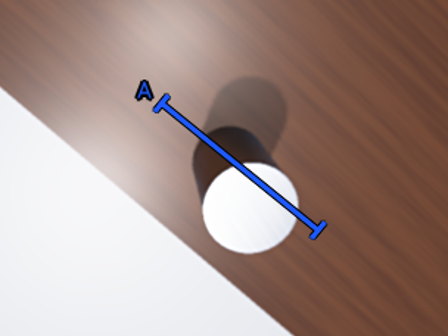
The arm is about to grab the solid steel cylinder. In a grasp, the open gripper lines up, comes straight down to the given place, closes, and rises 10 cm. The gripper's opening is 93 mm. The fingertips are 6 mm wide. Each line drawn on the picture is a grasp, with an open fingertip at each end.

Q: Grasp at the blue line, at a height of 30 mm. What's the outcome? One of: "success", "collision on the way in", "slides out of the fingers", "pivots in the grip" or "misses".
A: success
